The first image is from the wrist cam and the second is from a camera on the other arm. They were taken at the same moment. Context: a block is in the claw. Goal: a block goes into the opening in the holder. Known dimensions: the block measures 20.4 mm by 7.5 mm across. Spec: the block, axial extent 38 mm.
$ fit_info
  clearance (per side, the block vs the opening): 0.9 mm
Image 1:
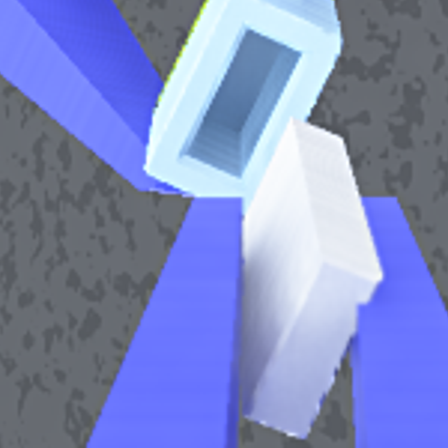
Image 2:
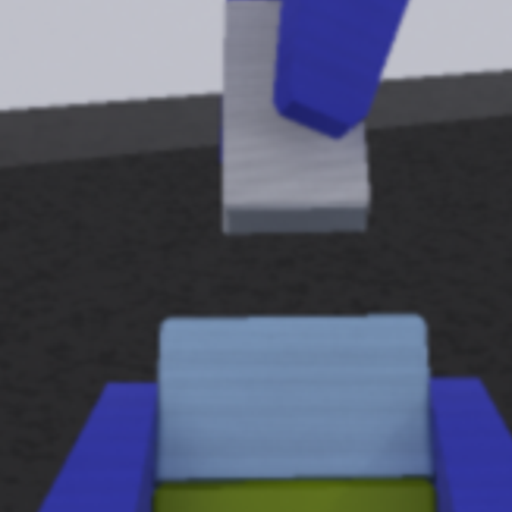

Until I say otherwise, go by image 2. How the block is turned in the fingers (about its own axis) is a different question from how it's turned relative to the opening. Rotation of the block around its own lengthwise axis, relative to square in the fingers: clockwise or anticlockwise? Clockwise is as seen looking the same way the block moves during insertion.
clockwise

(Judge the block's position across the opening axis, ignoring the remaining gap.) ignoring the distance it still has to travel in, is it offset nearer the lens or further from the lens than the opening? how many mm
further from the lens, 6 mm

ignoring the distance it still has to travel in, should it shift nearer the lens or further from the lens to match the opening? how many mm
nearer the lens, 6 mm

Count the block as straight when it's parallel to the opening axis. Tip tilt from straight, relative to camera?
2° toward the camera.

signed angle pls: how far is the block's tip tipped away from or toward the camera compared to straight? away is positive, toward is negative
-2°

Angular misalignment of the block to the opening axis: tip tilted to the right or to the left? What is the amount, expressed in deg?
1° right

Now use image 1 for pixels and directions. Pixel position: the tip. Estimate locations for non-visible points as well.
(285, 191)

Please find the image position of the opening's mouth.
(243, 107)

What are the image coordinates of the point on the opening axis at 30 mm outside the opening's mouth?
(245, 197)

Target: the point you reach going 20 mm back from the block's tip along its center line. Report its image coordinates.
(298, 266)

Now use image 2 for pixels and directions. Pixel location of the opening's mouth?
(293, 349)

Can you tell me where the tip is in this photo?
(295, 220)

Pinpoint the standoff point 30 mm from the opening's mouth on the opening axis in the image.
(291, 145)

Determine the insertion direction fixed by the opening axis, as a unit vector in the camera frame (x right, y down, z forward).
[0.02, 0.74, -0.67]

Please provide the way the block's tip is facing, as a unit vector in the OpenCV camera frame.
[0.04, 0.72, -0.70]

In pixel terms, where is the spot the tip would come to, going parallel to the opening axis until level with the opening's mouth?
(297, 370)

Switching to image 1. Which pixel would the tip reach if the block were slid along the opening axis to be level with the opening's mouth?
(280, 126)
